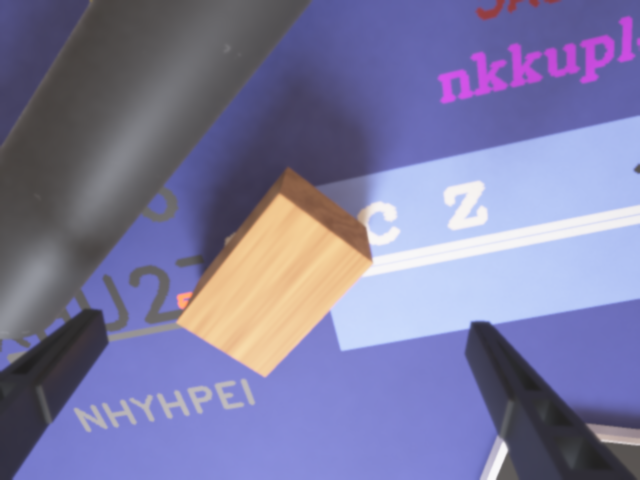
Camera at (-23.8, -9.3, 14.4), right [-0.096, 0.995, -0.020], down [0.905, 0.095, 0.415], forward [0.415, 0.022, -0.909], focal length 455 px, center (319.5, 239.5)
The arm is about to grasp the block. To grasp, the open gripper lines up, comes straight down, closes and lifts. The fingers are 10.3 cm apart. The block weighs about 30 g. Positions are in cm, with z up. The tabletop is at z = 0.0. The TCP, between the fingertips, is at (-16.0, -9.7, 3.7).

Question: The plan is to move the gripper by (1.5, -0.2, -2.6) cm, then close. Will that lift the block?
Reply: No.
